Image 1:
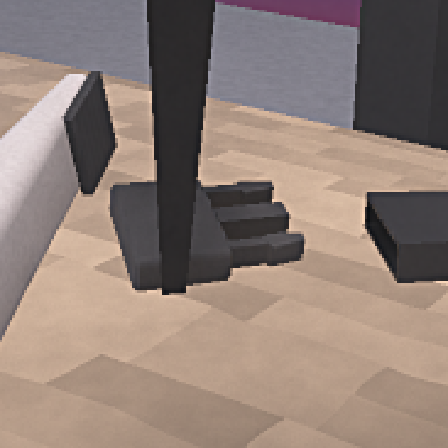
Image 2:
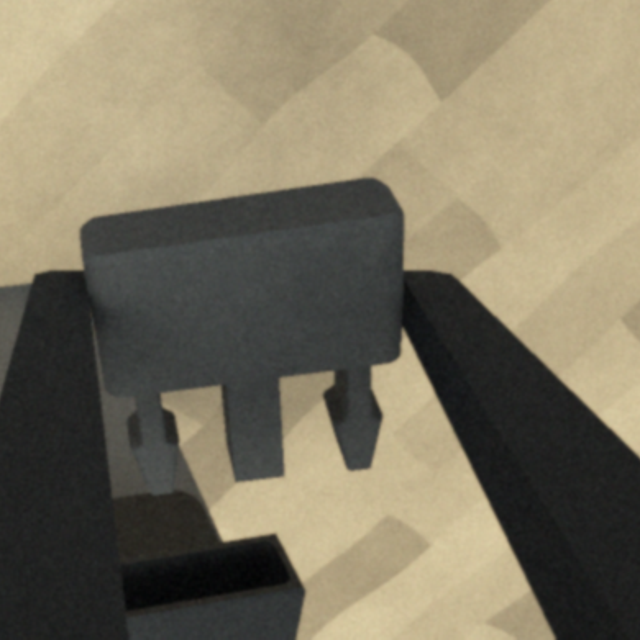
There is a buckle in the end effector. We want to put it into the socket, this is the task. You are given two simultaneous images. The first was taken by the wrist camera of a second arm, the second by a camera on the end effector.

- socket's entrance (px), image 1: [380, 235]
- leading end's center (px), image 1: [285, 218]
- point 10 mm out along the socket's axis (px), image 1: [345, 236]
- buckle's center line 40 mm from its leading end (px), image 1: [135, 234]
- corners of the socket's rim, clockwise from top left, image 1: [366, 198], [398, 247], [395, 276], [364, 225]
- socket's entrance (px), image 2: [174, 578]
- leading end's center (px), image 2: [255, 462]
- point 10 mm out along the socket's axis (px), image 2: [179, 533]
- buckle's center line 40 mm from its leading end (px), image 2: [237, 238]
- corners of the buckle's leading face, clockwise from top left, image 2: [144, 456], [357, 430], [372, 468], [150, 495]
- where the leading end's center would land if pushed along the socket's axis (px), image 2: [236, 581]
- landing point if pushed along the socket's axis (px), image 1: [373, 215]
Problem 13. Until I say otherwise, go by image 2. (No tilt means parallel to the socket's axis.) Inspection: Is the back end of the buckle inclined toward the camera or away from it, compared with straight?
The back end is inclined 5° toward the camera.
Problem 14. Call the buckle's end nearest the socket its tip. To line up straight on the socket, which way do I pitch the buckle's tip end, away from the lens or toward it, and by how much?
Toward the lens, 5°
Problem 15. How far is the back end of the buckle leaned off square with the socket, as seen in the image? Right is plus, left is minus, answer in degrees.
-9°
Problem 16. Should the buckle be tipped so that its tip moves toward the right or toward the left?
Its tip should move toward the left.
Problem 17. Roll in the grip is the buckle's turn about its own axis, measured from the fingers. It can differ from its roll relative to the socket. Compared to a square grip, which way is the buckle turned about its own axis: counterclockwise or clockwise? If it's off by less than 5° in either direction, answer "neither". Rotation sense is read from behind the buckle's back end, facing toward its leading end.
neither
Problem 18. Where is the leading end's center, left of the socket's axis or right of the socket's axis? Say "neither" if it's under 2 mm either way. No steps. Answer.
right
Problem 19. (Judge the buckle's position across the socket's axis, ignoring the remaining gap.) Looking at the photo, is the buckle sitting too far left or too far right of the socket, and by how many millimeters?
Too far right, 9.2 mm
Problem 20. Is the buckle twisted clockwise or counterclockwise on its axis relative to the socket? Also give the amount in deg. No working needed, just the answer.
clockwise, 11°
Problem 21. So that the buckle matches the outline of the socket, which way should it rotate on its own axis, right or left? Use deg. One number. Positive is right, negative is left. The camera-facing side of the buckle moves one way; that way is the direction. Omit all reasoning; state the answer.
11
